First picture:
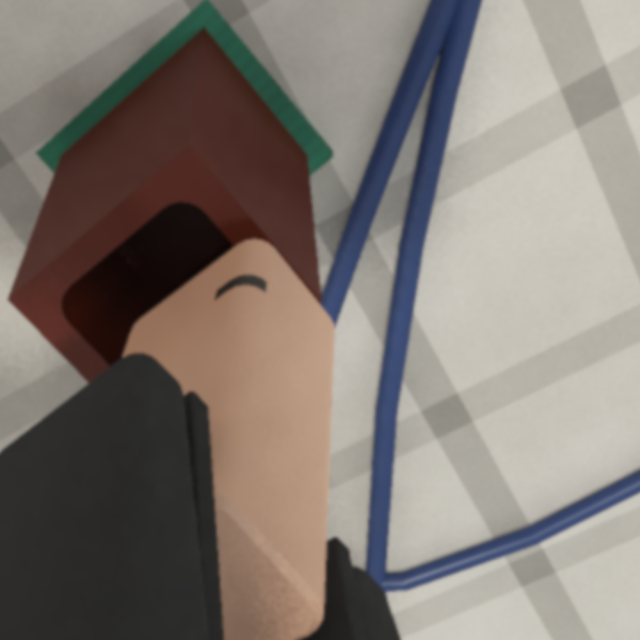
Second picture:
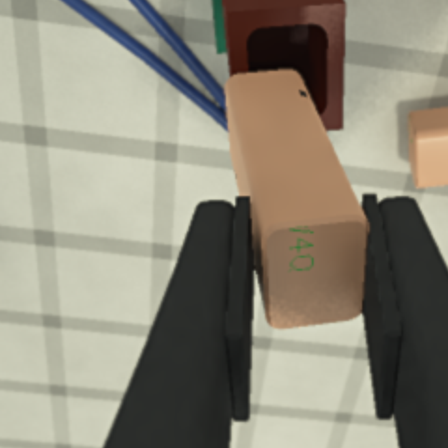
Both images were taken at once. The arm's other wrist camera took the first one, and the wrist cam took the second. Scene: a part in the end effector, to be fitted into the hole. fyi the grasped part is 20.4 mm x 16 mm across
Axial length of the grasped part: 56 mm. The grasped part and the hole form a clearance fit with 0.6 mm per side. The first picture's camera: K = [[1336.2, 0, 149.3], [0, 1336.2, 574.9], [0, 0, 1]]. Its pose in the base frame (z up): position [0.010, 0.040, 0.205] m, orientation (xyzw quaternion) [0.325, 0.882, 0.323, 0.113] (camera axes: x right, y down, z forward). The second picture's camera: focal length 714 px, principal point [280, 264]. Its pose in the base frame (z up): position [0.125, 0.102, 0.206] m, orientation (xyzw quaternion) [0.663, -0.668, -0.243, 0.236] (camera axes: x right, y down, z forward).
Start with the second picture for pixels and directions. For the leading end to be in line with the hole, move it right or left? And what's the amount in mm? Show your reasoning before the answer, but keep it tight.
Leading end at [264, 116], hole at [288, 74]
Gap along the axis ≈ 7.0 mm
Pushed straight in, it lands at [261, 101]
Its miss has a component of 31.8 px left
Scale that way ≈ 4.6 px/mm
Offset = 31.8 / 4.6 = 6.9 mm
So: Right, 6.9 mm
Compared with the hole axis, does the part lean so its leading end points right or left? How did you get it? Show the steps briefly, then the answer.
Leading end at [264, 116]
50 mm back along its center line: [308, 253]
If it were straight, that would be at [292, 265]
The difference has a component of 19.1 px right
At about 6.34 px/mm, that's 19.1 / 6.34 = 3.0 mm
Its rear end leans asin(3.0 / 50) = 3° that way, so its leading end points left
So: Left
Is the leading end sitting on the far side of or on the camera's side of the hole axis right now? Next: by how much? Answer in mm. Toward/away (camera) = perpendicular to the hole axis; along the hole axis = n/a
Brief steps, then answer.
The second picture: leading end at [264, 116], hole at [288, 74]
The first picture: leading end at [232, 332], hole at [163, 300]
Let g be the gap along the axis, d the offset away from the second picture's camera, and s the offset to the right in the second picture
s ≈ -6.9 mm
In the second picture it looks 7.0 mm out along the axis: 0.43 g + 0.9 d + 0.05 s = 7.0
In the first picture it looks 2.5 mm out along the axis: 0.4 g - 0.78 d - 0.49 s = 2.5
Solving: g = 7.1 mm, d = 4.8 mm
So: Far side, 4.8 mm
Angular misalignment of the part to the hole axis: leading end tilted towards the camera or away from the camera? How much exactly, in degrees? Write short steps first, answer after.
If it were straight, the part would be seen about 28° from end-on
It's seen about 26° from end-on
Its rear end leans 28 - 26 = 2° towards the camera, so its leading end points away from the camera
So: Away, 2°
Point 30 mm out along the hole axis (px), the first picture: [146, 420]
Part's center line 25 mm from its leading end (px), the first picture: [212, 435]
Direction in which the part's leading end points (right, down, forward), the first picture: [0.13, -0.56, 0.82]
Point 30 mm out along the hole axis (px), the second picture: [306, 144]
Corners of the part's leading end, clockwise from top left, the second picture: [227, 76], [297, 70], [299, 153], [233, 159]
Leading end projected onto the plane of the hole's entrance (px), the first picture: [232, 307]
